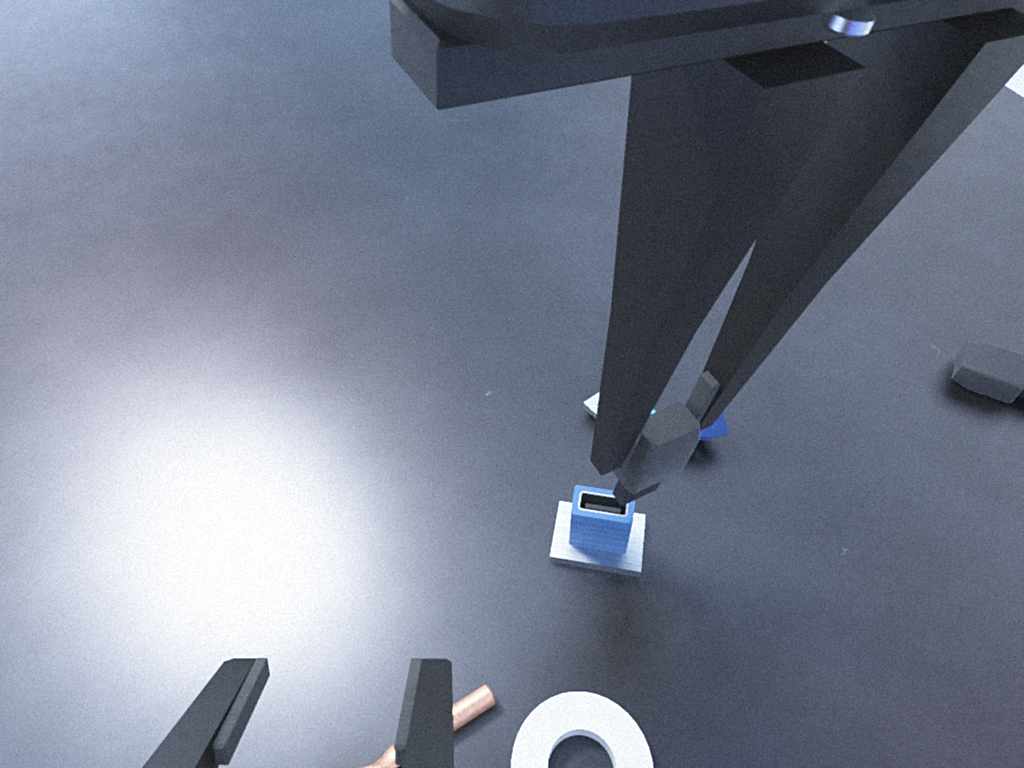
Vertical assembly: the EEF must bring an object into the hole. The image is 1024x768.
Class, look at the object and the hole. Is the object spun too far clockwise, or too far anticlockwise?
anticlockwise

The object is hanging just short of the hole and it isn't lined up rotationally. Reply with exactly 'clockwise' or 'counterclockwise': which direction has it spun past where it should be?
counterclockwise

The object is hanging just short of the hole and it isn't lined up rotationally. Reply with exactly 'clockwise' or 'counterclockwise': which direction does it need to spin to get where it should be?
clockwise

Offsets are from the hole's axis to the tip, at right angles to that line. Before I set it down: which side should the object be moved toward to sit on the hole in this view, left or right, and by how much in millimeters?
Left, 8 millimeters

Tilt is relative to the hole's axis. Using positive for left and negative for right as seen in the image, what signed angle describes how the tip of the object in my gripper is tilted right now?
7.7°
